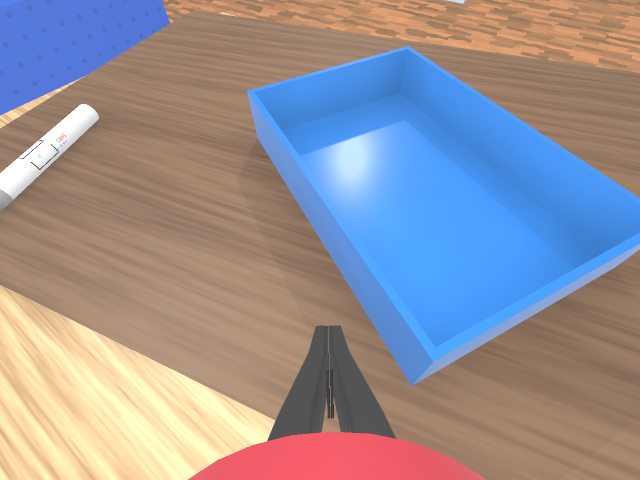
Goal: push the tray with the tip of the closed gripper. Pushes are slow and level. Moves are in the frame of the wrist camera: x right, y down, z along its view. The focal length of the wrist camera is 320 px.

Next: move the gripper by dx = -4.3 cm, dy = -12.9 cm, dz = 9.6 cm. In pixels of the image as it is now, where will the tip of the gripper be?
[263, 117]

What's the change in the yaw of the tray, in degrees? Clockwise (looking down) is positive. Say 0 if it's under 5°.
0

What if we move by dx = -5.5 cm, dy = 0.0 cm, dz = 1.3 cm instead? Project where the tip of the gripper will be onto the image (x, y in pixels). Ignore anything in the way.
[205, 336]

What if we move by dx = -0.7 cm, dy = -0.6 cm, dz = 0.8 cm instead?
[312, 326]

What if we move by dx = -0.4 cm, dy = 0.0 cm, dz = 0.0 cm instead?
[319, 346]

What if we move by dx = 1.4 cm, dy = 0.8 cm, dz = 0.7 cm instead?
[360, 360]

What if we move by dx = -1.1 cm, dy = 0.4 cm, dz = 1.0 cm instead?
[303, 347]

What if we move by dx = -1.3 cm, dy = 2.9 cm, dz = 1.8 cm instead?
[300, 396]
